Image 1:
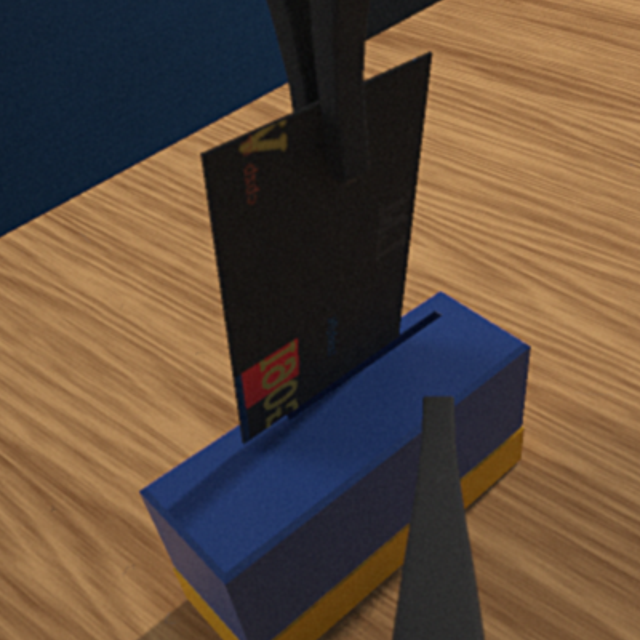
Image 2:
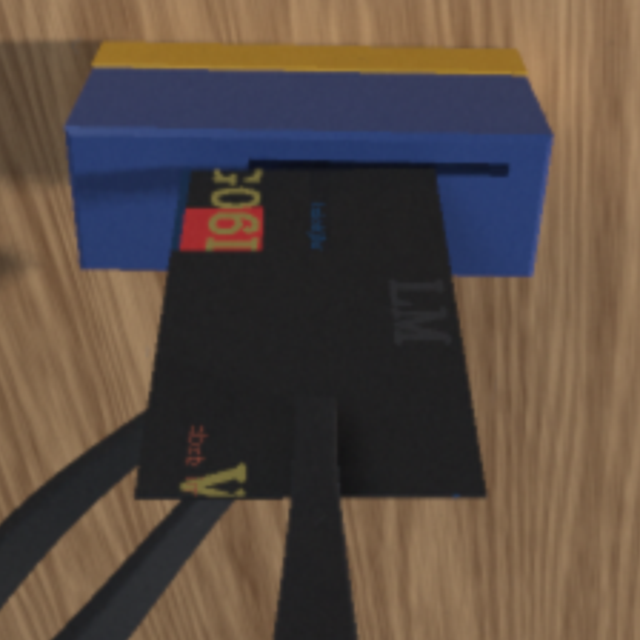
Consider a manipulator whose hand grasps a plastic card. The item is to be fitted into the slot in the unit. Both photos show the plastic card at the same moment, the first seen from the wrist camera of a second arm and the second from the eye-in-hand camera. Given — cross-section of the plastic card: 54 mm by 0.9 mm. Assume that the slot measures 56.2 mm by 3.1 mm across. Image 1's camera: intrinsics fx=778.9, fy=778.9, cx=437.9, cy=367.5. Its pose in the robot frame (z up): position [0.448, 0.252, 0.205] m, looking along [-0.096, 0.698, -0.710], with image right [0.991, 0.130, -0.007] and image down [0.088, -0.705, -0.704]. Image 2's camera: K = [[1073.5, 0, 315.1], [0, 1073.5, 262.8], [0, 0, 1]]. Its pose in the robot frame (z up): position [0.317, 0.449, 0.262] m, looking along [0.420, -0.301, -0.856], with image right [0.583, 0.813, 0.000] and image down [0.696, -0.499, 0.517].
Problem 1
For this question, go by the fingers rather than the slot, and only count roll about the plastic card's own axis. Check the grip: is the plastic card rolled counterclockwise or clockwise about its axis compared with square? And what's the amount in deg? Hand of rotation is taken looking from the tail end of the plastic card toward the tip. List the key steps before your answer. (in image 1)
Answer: Across its tip, its midline runs from (247, 440) to (394, 338)
Square in the fingers, that would run from (247, 440) to (394, 338)
So it's rolled about 0°
Answer: 0 deg
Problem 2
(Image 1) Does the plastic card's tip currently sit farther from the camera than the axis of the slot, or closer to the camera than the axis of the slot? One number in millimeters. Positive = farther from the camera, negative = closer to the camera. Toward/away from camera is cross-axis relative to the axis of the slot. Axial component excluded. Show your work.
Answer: Image 1: tip at (325, 386), slot at (367, 361)
Image 2: tip at (308, 170), slot at (378, 168)
Let g be the gap along the axis, d the offset away from image 1's camera, and s the offset to the right in image 1
s ≈ -12.0 mm
In image 1 it looks -5.5 mm out along the axis: 0.71 g + 0.7 d + 0.03 s = -5.5
In image 2 it looks -1.3 mm out along the axis: 0.44 g - 0.64 d + 0.63 s = -1.3
Solving: g = 1.4 mm, d = -8.8 mm
Answer: -8.8
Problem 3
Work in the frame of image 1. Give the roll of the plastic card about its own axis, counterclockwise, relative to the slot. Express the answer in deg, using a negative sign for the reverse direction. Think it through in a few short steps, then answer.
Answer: Across its tip, its midline runs from (247, 440) to (394, 338)
Matched to the slot, that would run from (246, 439) to (396, 339)
So it's rolled about 1° counterclockwise
Answer: 1
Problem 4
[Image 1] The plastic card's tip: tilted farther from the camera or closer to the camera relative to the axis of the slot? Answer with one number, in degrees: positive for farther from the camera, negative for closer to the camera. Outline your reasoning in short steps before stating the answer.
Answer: Tip at (325, 386)
50 mm back along its center line: (326, 246)
If it were straight, that would be at (301, 229)
The difference has a component of 16.7 px closer to the camera
At about 2.69 px/mm, that's 16.7 / 2.69 = 6.2 mm
Its tail end leans asin(6.2 / 50) = 7° that way, so its tip points farther from the camera
Answer: 7
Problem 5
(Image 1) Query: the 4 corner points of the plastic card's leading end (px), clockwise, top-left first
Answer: (246, 439), (393, 337), (395, 339), (248, 442)
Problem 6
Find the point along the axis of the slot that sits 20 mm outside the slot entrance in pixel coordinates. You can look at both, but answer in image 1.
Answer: (362, 306)
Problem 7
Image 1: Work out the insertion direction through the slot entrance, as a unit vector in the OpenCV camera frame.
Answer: [0.01, 0.70, 0.71]
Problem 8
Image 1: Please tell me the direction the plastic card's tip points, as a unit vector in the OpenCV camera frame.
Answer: [-0.12, 0.62, 0.77]
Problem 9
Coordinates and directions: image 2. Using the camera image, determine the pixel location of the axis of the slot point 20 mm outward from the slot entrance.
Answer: (383, 212)
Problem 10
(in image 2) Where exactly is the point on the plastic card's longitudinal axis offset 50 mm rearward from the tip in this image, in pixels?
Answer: (309, 333)
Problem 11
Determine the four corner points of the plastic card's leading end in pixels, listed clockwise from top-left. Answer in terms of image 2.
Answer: (188, 169), (428, 168), (428, 171), (189, 172)
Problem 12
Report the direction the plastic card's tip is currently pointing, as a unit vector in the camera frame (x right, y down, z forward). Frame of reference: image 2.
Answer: [-0.01, -0.65, 0.76]
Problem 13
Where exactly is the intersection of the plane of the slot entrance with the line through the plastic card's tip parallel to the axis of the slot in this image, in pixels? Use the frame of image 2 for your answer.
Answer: (308, 167)
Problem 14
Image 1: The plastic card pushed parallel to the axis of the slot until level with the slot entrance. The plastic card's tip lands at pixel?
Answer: (326, 389)
